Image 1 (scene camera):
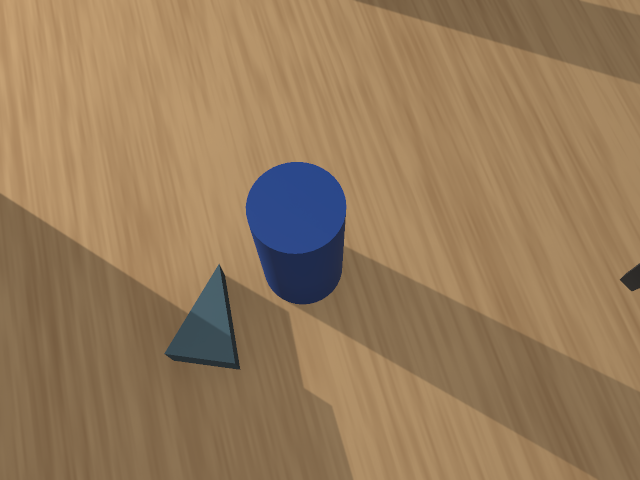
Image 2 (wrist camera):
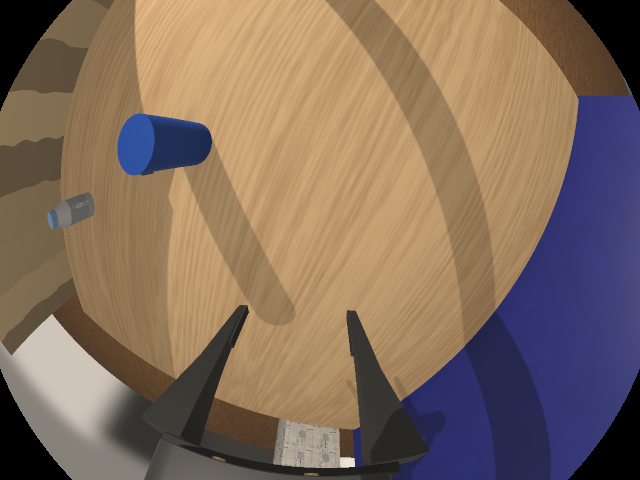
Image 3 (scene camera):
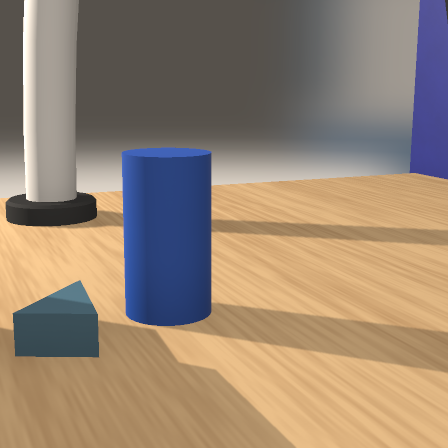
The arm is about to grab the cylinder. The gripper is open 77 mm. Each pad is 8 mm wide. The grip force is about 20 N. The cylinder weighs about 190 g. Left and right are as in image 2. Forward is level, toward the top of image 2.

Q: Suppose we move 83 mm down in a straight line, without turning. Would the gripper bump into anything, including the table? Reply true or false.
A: false
